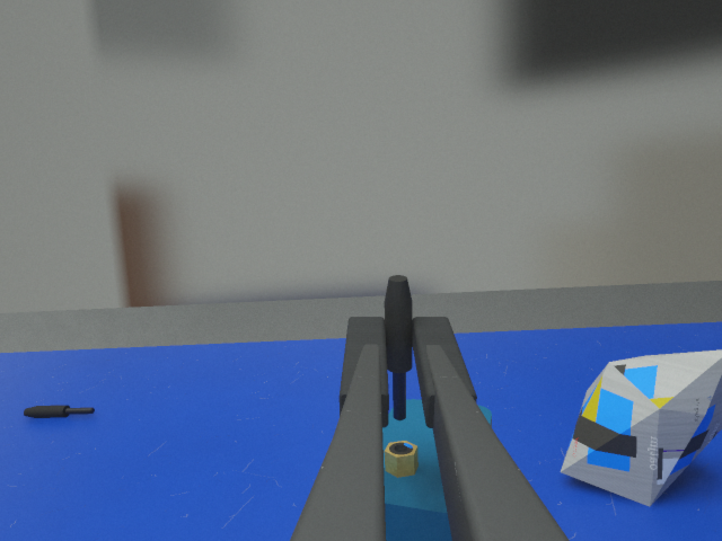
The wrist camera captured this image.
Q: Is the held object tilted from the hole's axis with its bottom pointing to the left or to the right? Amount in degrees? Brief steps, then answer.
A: Bottom at (399, 417)
30 mm back along its center line: (398, 329)
If it were straight, that would be at (395, 321)
The difference has a component of 2.5 px to the right
At about 3.47 px/mm, that's 2.5 / 3.47 = 0.7 mm
Its top leans asin(0.7 / 30) = 1° that way, so its bottom points to the left
=> left, 1°
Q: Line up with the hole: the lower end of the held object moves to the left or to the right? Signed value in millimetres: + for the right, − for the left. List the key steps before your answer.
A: Bottom at (399, 417), hole at (401, 448)
Gap along the axis ≈ 9.9 mm
Pushed straight in, it lands at (401, 448)
Its miss has a component of 0.1 px to the left
Scale that way ≈ 3.27 px/mm
Offset = 0.1 / 3.27 = 0.0 mm
=> 0.0
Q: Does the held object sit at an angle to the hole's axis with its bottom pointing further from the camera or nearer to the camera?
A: further
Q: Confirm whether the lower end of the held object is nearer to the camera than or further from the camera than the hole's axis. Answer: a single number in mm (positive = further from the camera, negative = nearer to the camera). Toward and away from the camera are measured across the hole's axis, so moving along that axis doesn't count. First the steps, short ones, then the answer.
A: Bottom at (399, 417), hole at (401, 448)
Gap along the axis ≈ 9.9 mm
Pushed straight in, it lands at (401, 448)
Its miss has a component of 0.0 px nearer to the camera
Scale that way ≈ 1.64 px/mm
Offset = 0.0 / 1.64 = 0.0 mm
=> 0.0
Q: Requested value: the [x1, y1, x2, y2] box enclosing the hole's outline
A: [394, 445, 408, 452]
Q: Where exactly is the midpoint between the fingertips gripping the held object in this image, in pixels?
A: (398, 330)
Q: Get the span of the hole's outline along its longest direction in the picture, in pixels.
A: 14 px
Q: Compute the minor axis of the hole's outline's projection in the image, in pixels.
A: 7 px
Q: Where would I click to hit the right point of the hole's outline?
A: (408, 448)
